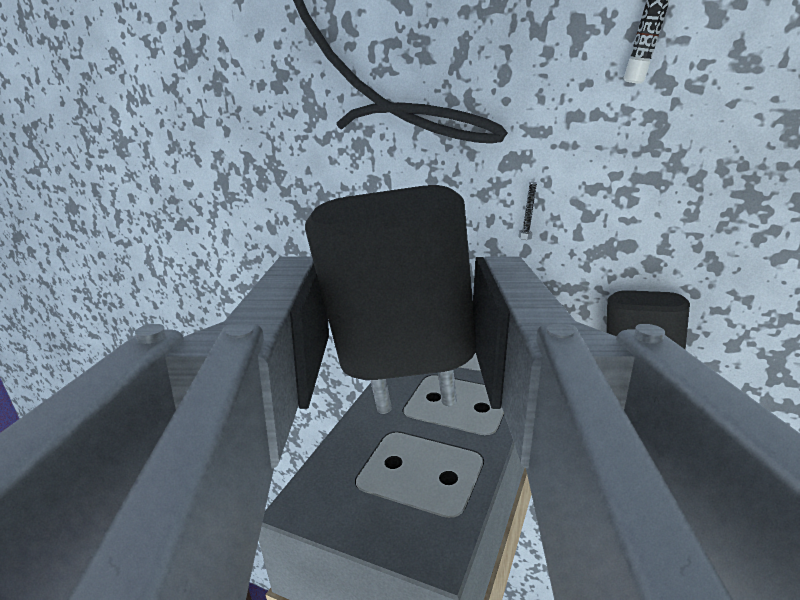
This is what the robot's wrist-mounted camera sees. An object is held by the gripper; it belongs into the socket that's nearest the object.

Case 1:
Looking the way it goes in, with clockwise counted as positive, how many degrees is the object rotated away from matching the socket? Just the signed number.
-24

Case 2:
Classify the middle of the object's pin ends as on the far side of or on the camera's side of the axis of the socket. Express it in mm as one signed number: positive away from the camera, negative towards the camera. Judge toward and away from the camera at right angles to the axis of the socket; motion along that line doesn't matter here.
-3

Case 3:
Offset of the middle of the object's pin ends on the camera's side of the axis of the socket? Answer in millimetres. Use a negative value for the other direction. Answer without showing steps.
3

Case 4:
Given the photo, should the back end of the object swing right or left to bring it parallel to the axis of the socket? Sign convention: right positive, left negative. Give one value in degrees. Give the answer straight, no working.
5

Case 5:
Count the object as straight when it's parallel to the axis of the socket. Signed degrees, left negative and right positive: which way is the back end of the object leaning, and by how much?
-5°

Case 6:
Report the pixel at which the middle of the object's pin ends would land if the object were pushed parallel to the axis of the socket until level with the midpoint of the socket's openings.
(420, 476)

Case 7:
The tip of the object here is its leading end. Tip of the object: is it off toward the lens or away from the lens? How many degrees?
Away from the lens, 5°

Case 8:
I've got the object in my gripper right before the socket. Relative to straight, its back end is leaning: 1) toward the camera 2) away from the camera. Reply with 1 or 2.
1

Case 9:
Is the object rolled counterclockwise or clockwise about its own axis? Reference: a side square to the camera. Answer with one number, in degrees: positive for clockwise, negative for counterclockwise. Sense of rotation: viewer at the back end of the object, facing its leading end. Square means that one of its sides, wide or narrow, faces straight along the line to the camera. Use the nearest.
4

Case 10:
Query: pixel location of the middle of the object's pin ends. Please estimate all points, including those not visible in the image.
(416, 406)

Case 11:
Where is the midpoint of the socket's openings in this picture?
(420, 469)

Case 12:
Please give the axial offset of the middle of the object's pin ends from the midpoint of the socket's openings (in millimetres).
28 mm

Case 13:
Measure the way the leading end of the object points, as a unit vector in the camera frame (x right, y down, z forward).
[0.14, 0.85, 0.51]

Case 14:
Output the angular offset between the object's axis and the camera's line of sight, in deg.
48°
